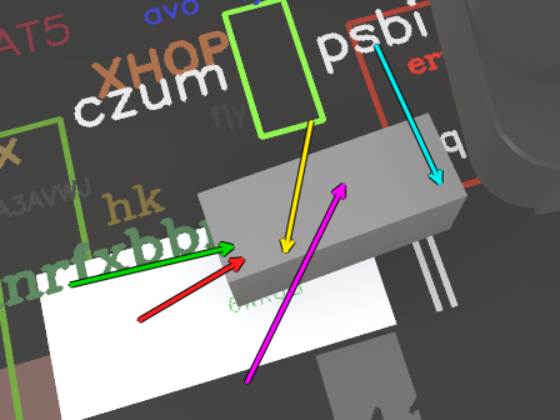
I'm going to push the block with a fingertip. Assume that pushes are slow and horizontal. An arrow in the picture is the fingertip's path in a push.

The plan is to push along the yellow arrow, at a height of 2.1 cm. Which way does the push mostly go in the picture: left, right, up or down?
down

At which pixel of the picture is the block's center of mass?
(330, 212)

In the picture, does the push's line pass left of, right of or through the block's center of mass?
Left of it

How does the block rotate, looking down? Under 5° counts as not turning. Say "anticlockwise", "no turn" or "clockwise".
anticlockwise
